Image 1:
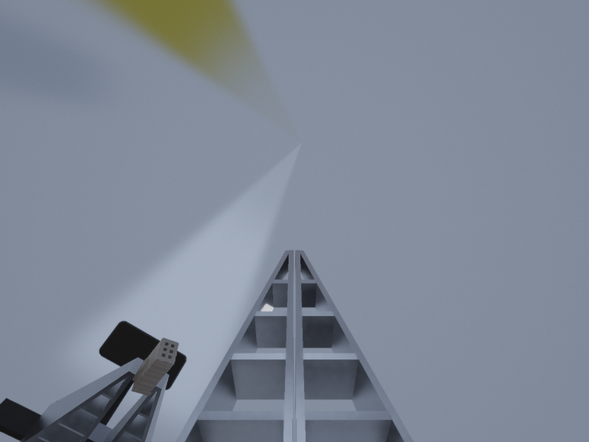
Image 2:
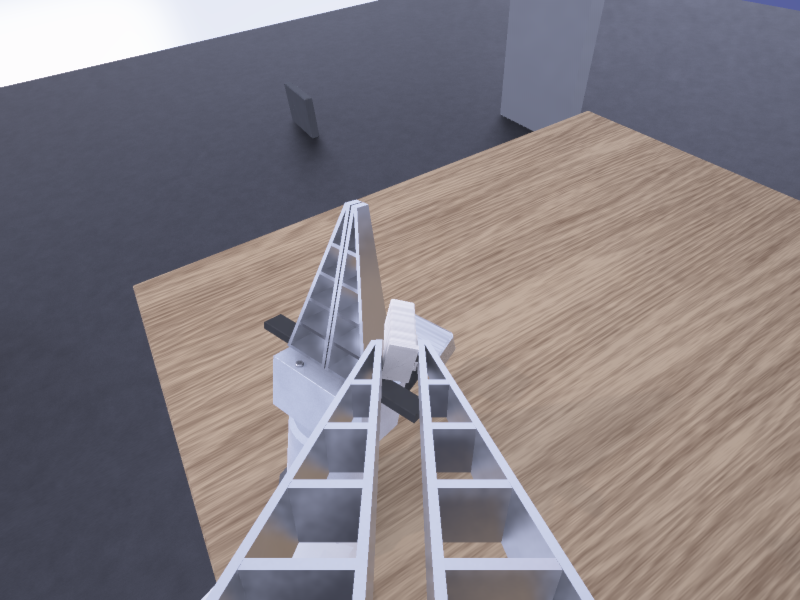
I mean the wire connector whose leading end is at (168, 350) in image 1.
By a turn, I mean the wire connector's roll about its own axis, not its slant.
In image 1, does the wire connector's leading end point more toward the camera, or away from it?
Toward
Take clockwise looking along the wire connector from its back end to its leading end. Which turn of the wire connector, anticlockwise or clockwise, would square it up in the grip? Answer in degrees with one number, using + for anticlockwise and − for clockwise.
+13
